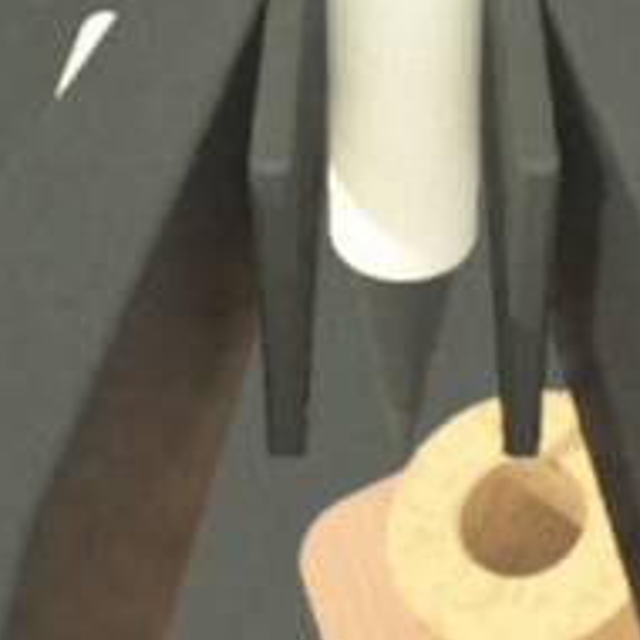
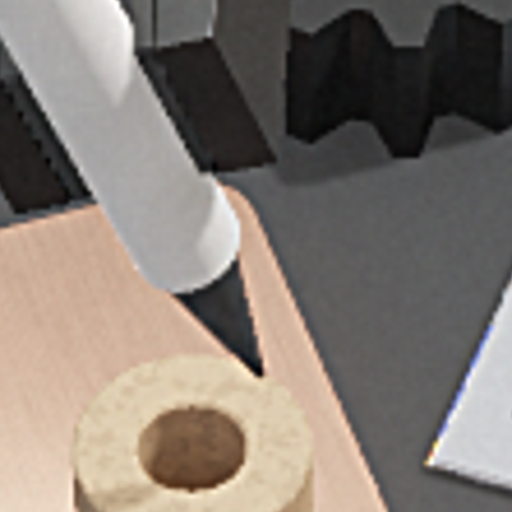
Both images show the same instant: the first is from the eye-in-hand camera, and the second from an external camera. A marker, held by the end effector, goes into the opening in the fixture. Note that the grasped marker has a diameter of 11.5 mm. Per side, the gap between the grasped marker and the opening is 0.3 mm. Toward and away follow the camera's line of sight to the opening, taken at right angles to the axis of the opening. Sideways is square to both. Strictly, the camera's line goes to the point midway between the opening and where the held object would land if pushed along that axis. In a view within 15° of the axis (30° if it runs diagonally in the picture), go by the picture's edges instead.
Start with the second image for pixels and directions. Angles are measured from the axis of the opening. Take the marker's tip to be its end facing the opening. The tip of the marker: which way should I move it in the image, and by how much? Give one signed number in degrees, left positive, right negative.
17°
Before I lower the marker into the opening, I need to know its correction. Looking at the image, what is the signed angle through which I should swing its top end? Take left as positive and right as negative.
-17°
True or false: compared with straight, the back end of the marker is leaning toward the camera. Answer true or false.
true
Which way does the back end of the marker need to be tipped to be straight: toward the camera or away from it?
The back end needs to be tipped away from the camera.
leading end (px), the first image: (404, 448)
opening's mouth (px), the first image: (521, 512)
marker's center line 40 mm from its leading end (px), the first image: (404, 87)
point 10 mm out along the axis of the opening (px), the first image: (494, 453)
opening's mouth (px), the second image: (191, 446)
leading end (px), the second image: (260, 374)
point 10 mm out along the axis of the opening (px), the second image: (190, 386)
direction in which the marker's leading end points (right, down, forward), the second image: [0.33, 0.50, 0.80]
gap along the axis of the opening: 12.5 mm
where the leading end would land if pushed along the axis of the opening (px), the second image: (261, 448)
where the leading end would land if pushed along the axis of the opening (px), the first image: (442, 522)
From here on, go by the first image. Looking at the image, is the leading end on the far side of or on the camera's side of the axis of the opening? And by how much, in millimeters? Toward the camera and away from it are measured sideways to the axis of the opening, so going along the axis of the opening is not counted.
far side, 3.0 mm
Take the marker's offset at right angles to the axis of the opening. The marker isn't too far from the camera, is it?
Yes, it is.
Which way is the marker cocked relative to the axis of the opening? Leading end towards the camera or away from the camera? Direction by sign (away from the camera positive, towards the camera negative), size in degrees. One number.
-1
